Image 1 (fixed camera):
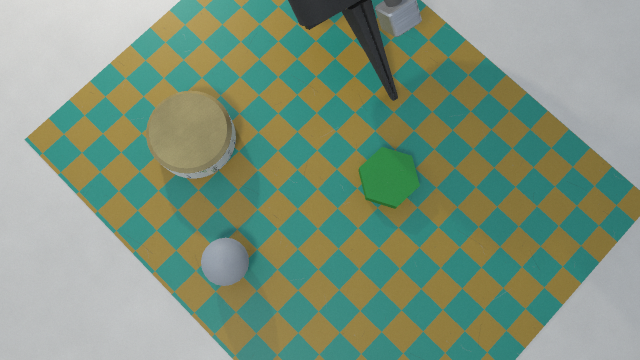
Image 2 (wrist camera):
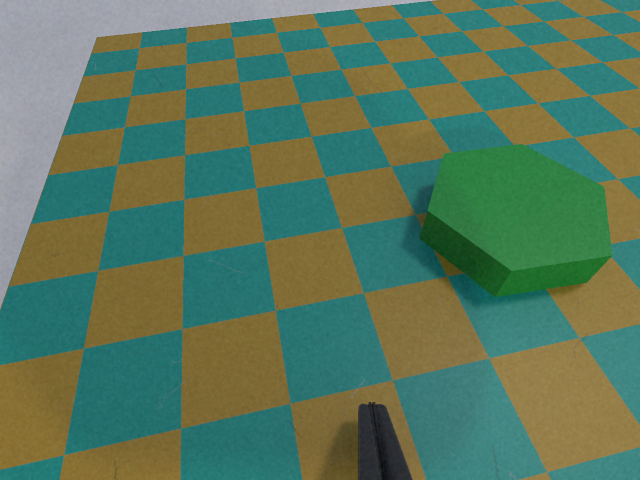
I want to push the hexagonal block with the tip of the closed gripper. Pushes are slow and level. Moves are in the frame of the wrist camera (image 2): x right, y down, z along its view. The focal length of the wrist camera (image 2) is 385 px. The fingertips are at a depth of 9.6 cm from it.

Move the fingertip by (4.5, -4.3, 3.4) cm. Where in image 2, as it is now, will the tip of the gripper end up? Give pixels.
(490, 239)

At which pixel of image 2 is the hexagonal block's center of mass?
(509, 213)

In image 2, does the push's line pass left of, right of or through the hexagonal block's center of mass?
Through it

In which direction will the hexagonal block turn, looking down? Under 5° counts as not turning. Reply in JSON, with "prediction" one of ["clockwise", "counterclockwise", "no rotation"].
{"prediction": "no rotation"}
